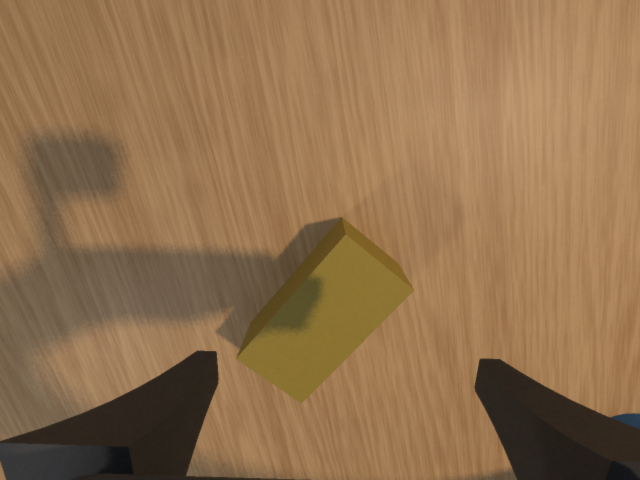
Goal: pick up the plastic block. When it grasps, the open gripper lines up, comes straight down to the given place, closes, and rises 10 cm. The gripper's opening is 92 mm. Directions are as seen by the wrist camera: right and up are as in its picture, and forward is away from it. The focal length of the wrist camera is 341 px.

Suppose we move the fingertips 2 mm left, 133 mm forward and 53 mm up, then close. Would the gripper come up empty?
Yes

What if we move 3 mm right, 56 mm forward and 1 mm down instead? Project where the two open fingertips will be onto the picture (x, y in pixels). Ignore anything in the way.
[256, 328] and [432, 333]

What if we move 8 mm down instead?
[217, 387] and [476, 395]
